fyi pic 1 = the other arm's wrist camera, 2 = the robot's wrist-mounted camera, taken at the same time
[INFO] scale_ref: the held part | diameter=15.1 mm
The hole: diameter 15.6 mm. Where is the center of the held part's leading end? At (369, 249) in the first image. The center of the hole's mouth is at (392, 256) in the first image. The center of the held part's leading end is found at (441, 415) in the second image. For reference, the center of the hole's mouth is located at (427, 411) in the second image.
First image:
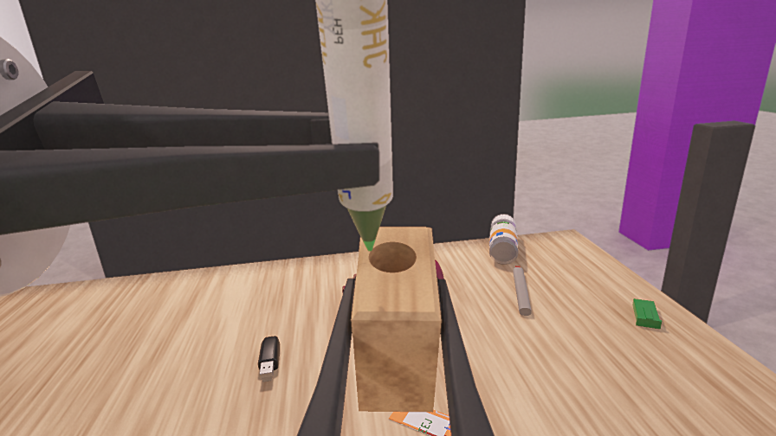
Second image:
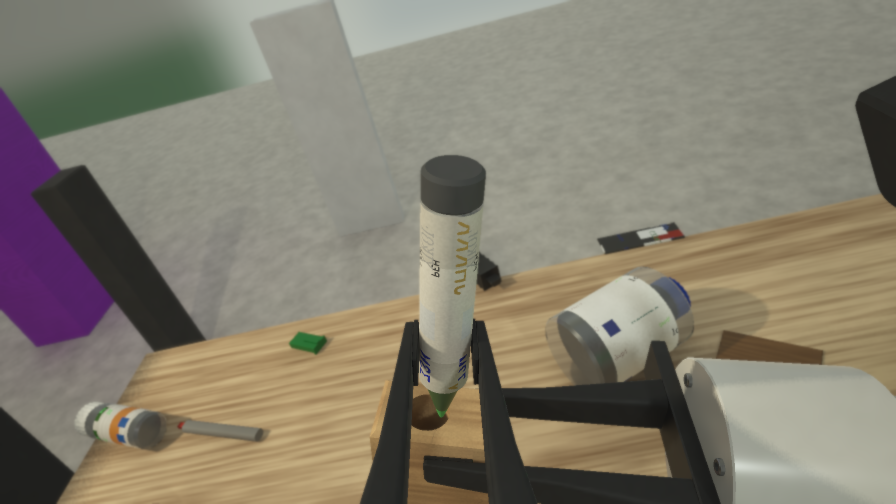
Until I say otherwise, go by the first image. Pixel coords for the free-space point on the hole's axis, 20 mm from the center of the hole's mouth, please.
(392, 205)

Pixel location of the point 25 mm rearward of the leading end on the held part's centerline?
(364, 180)

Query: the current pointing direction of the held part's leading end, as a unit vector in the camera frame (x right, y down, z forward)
[0.03, 0.80, 0.59]

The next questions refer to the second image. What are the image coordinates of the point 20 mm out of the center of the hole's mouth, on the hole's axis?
(426, 371)

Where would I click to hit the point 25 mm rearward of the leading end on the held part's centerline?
(444, 362)

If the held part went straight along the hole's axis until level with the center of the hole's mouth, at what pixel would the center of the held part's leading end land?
(441, 430)

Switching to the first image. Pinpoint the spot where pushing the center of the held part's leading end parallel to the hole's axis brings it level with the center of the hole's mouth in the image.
(370, 268)

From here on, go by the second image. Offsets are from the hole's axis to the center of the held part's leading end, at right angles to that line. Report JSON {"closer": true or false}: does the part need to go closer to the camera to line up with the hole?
{"closer": false}

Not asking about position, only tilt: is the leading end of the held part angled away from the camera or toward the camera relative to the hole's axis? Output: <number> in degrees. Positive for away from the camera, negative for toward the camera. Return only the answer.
1.5

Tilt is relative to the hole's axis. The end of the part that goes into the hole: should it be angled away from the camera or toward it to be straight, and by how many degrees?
Toward the camera, 1.5°

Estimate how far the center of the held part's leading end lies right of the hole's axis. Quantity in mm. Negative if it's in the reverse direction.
4.7

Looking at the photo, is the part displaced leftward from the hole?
No

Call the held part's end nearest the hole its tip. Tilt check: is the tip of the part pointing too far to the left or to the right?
left

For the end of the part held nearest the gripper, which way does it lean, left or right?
right
